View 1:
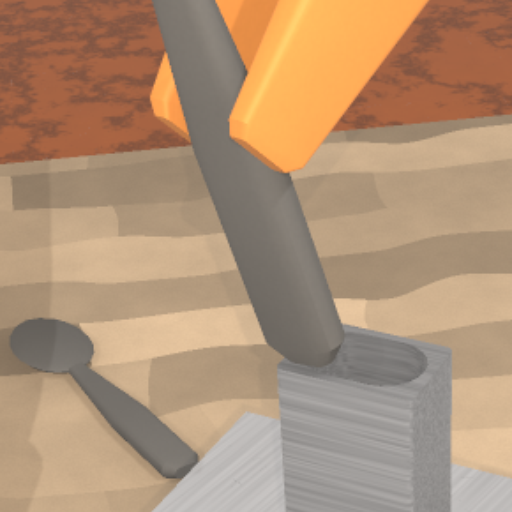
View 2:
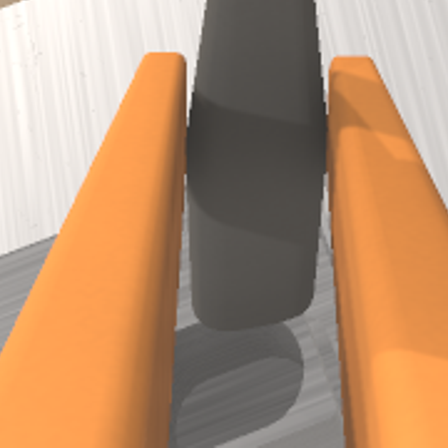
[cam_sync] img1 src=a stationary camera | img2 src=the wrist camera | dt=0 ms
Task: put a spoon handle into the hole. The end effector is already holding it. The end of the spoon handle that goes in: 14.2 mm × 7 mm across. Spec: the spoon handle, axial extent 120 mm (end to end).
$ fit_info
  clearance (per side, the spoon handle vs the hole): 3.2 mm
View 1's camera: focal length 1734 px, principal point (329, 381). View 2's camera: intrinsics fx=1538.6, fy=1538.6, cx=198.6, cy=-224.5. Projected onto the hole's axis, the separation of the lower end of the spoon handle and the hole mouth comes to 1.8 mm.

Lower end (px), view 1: (312, 356)
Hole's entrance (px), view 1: (364, 358)
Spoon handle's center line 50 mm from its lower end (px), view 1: (212, 80)
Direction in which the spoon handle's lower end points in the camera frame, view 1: [0.28, 0.77, 0.58]
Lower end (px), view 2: (252, 310)
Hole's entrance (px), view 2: (216, 379)
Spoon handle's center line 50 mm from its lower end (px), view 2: (258, 81)
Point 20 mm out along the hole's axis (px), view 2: (192, 349)
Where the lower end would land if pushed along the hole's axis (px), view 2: (254, 313)
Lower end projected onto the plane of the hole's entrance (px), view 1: (312, 366)

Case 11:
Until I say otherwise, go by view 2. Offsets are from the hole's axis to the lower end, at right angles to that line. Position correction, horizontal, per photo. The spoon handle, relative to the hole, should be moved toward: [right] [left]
Left

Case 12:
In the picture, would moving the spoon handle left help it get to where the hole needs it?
Yes

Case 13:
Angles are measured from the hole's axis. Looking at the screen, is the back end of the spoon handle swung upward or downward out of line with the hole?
upward

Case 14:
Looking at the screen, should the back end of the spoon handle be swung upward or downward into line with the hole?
downward

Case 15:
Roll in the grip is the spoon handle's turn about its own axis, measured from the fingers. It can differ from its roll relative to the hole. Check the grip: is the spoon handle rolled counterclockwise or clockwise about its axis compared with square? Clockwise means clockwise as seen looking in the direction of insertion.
Counterclockwise

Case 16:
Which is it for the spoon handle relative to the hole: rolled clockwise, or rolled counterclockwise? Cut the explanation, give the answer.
Clockwise

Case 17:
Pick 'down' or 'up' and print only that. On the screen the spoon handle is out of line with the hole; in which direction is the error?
up

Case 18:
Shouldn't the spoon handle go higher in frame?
No

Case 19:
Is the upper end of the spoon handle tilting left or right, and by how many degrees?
Right, 7 degrees

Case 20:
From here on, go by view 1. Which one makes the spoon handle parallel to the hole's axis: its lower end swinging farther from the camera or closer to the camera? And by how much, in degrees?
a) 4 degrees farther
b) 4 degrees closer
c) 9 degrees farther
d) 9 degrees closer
b
